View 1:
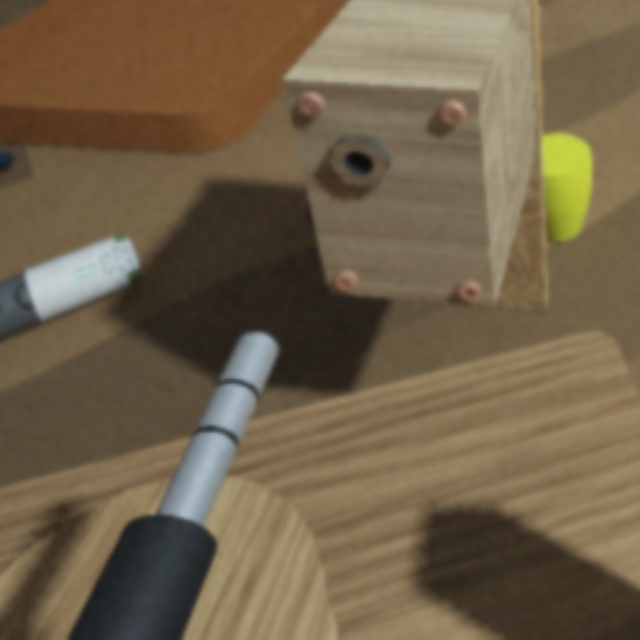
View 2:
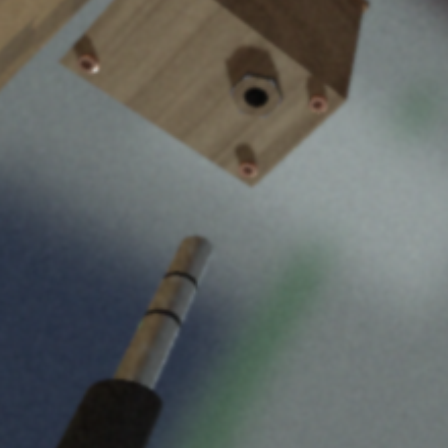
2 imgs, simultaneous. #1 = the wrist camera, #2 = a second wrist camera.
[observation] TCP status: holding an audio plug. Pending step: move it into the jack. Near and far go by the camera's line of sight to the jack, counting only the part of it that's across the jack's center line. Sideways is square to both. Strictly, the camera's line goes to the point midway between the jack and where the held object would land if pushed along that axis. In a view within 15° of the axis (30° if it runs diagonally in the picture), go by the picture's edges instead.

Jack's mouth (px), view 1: [358, 163]
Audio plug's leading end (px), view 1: [260, 342]
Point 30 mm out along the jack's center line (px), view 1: [298, 265]
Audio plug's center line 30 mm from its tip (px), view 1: [170, 541]
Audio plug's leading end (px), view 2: [199, 243]
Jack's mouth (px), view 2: [256, 97]
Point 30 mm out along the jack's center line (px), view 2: [224, 171]
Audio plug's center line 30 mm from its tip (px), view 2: [124, 400]
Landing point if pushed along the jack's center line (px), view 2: [256, 105]
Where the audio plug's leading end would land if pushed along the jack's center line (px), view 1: [367, 157]
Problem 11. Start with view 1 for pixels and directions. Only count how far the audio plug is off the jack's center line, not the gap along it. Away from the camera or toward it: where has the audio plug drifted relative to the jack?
Toward it
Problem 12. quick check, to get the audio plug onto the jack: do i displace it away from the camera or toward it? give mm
away from the camera, 2.6 mm
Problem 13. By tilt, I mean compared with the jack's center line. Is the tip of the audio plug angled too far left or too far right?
Too far left
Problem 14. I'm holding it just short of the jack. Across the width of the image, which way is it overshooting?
To the right.
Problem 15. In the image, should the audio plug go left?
Yes
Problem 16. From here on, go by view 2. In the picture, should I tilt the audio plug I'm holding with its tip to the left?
Yes
